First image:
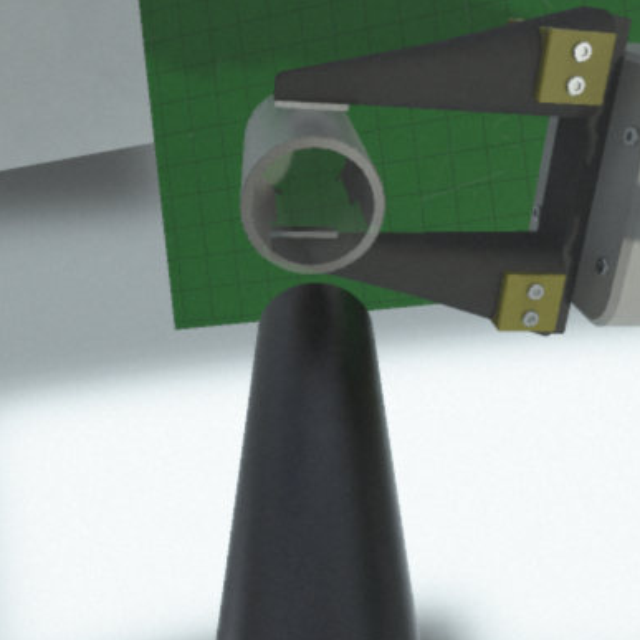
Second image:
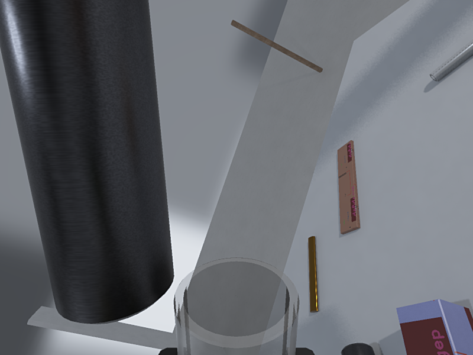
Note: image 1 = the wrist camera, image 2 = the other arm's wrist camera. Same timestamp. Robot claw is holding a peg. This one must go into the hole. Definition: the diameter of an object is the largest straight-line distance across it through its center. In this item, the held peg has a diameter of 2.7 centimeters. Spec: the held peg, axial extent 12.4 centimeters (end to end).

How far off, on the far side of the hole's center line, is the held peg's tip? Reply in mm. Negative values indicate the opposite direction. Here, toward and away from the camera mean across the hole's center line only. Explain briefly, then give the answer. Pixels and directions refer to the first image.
The first image: tip at [315, 331], hole at [313, 208]
The second image: tip at [120, 289], hole at [236, 292]
Let g be the gap along the axis, d the offset away from the first image's camera, and s the offset to the right in the first image
s ≈ -4.3 mm
In the first image it looks 28.2 mm out along the axis: 0.32 g + 0.95 d + 0.04 s = 28.2
In the second image it looks 0.6 mm out along the axis: 0.77 g - 0.14 d - 0.63 s = 0.6
Solving: g = 2.5 mm, d = 29.0 mm
=> 29.0

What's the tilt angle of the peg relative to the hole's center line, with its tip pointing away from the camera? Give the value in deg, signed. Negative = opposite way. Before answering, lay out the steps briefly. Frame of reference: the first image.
Tip at [315, 331]
50 mm back along its center line: [316, 469]
If it were straight, that would be at [335, 463]
The difference has a component of 3.4 px away from the camera
At about 4.69 px/mm, that's 3.4 / 4.69 = 0.7 mm
Its rear end leans asin(0.7 / 50) = 1° that way, so its tip points toward the camera
=> -1
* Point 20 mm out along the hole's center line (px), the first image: [320, 239]
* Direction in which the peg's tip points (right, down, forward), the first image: [-0.02, -0.41, 0.91]
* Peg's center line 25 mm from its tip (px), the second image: [106, 194]
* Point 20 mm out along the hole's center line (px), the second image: [236, 223]
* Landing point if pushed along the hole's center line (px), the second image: [121, 298]
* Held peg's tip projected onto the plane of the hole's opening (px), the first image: [314, 325]

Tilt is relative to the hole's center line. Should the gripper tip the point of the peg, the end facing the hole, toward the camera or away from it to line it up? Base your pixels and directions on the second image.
Away from it

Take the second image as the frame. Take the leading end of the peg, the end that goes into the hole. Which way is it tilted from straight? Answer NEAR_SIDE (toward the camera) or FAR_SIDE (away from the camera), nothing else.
NEAR_SIDE

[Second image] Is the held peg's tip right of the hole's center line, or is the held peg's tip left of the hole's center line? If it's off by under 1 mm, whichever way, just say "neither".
Left
